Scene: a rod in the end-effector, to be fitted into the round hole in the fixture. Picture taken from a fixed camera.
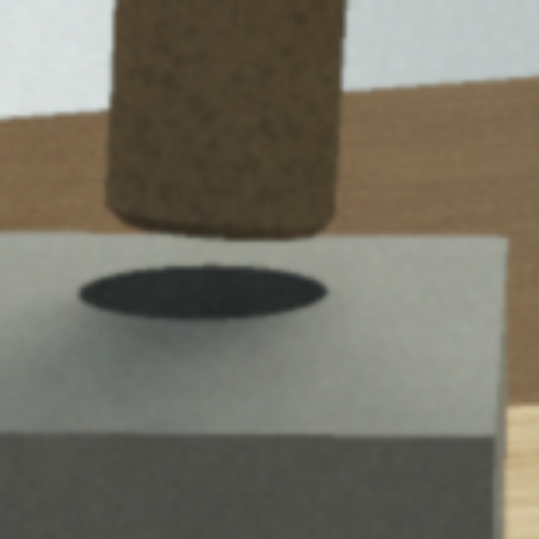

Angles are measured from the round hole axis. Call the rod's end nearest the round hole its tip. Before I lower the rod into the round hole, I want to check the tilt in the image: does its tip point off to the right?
No
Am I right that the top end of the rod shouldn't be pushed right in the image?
Yes
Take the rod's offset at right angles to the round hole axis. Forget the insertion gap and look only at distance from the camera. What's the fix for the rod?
Move it toward the camera.
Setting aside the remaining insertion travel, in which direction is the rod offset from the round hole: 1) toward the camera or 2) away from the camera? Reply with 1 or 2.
2
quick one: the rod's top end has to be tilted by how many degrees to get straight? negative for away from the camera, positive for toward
+4.3°
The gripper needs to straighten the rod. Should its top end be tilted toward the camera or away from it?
toward
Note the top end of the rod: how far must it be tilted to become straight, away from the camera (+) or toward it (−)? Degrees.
-4.3°
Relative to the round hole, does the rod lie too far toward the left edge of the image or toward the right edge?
It lies too far toward the right edge.
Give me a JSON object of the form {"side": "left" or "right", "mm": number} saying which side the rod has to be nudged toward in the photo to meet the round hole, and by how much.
{"side": "left", "mm": 1.2}
